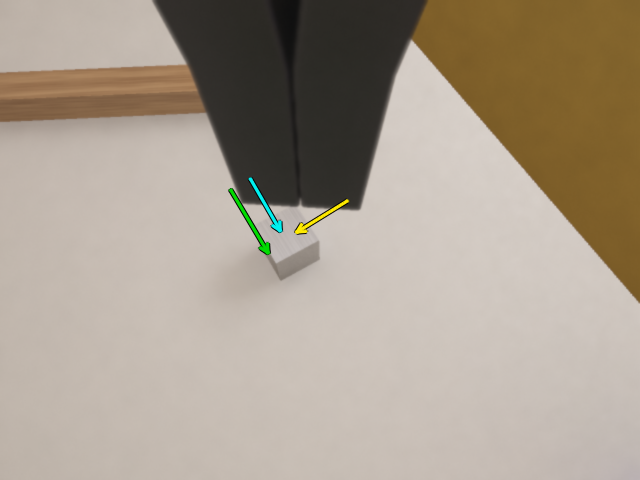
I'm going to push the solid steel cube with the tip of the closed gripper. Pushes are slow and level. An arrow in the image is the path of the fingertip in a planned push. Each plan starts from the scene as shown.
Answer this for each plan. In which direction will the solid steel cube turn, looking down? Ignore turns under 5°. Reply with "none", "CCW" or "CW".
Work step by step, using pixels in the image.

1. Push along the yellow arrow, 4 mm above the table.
Center of mass: (287, 243)
Path: (347, 200) to (296, 231)
Looking along the push, its line passes 7 mm right of the center of mass.
Pushing on the right turns it counterclockwise.
Answer: CCW

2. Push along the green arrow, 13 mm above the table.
Center of mass: (287, 243)
Path: (230, 190) to (268, 252)
Looking along the push, its line passes 12 mm right of the center of mass.
Pushing on the right turns it counterclockwise.
Answer: CCW
